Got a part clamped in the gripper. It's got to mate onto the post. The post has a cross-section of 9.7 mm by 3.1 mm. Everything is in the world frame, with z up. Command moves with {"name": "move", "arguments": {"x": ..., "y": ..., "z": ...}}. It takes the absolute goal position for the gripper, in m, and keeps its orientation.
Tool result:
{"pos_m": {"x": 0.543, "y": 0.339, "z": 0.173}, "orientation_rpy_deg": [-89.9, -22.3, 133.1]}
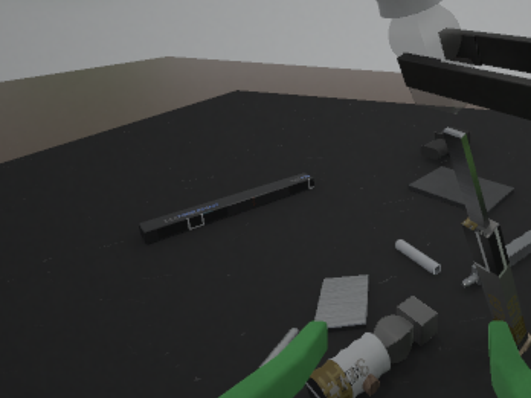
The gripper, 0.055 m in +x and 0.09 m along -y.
{"name": "move", "arguments": {"x": 0.598, "y": 0.249, "z": 0.173}}

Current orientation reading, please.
[-89.9, -22.3, 133.1]
